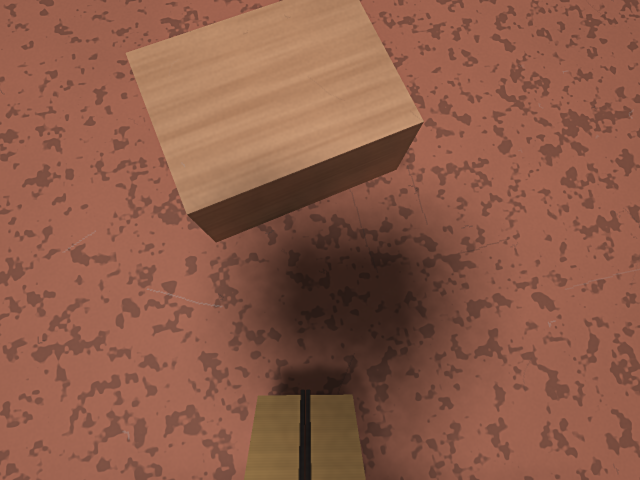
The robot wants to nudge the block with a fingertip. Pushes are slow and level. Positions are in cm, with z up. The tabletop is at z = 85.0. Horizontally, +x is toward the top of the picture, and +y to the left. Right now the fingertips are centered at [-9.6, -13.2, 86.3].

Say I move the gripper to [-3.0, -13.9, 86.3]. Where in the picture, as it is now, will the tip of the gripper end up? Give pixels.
[339, 131]

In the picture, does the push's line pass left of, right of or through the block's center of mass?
Right of it

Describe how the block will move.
It slides, and turns counterclockwise by about 20° (seen from above).
